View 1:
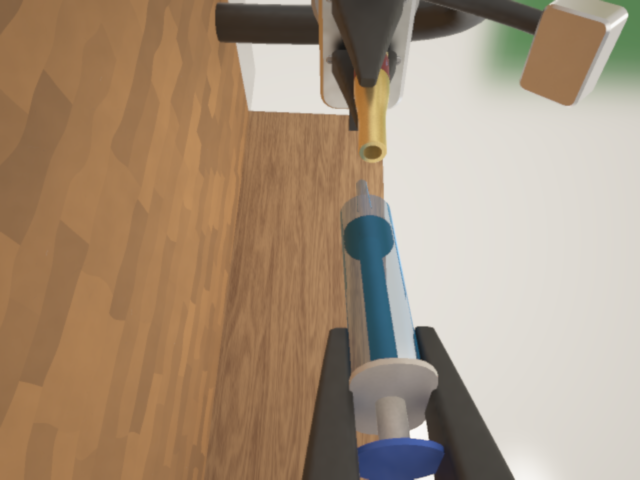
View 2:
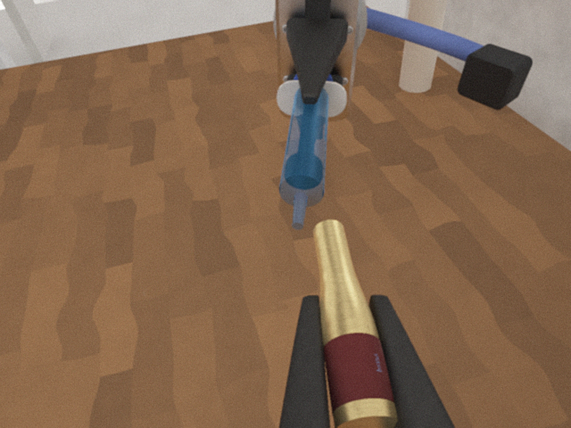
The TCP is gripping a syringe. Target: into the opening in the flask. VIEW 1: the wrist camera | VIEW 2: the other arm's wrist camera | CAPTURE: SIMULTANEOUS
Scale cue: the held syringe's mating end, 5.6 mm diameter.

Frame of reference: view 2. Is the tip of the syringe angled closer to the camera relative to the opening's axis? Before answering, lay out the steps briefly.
Tip at [297, 226]
50 mm back along its center line: [306, 148]
If it were straight, that would be at [289, 154]
The difference has a component of 4.3 px closer to the camera
At about 1.7 px/mm, that's 4.3 / 1.7 = 2.5 mm
Its rear end leans asin(2.5 / 50) = 3° that way, so its tip points farther from the camera
=> No

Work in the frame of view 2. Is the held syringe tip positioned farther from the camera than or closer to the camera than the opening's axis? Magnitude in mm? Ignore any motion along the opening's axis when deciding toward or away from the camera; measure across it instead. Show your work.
View 2: tip at [297, 226], opening at [328, 230]
View 1: tip at [361, 183], opening at [372, 152]
Let g be the gap along the axis, d the offset away from view 2's camera, and s the offset to the right in view 2
s ≈ -11.6 mm
In view 2 it looks 3.8 mm out along the axis: 0.73 g - 0.69 d - 0.04 s = 3.8
In view 1 it looks -4.9 mm across the axis (right is positive): -0.98 d + 0.22 s = -4.9
Solving: g = 6.8 mm, d = 2.4 mm
=> Farther, 2.4 mm

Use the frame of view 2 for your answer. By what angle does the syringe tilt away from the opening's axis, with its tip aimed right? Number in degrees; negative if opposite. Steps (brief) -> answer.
Tip at [297, 226]
50 mm back along its center line: [306, 148]
If it were straight, that would be at [289, 154]
The difference has a component of 17.8 px right
At about 2.04 px/mm, that's 17.8 / 2.04 = 8.7 mm
Its rear end leans asin(8.7 / 50) = 10° that way, so its tip points left
=> -10
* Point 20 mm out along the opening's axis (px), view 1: [373, 188]
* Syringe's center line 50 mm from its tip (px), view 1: [372, 273]
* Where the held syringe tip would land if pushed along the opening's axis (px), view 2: [299, 238]
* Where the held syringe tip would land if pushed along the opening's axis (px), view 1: [361, 172]

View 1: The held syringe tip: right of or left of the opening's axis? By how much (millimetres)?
Left, 4.7 mm

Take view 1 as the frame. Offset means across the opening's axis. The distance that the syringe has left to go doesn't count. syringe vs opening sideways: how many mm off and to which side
4.7 mm, left

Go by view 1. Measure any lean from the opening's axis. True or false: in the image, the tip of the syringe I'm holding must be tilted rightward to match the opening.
True

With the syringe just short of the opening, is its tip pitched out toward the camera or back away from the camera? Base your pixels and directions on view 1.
Back away from the camera
